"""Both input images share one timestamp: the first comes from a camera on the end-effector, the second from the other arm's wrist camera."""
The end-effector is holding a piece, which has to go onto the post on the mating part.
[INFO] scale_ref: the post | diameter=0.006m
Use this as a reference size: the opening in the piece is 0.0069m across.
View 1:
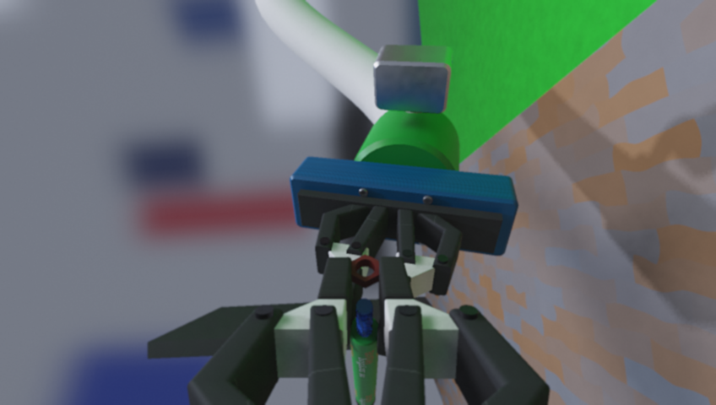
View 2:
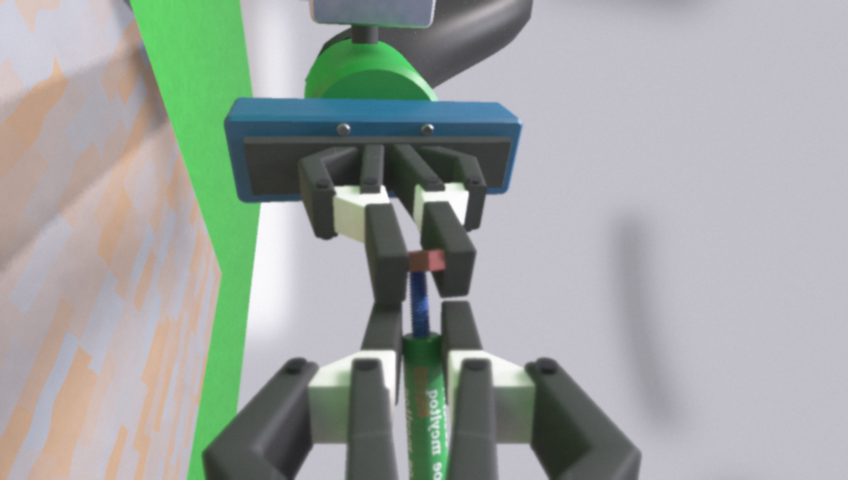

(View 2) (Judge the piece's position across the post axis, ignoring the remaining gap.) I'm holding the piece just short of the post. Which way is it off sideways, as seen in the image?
Right.

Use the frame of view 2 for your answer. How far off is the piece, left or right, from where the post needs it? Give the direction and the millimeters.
2.1 mm right

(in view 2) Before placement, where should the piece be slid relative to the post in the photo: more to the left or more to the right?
It should be slid more to the left.

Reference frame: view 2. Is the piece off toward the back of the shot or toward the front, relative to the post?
Toward the front

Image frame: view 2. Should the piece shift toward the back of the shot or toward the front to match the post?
Toward the back

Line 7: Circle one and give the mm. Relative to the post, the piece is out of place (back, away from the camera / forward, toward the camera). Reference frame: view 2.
Forward, toward the camera, 11.4 mm
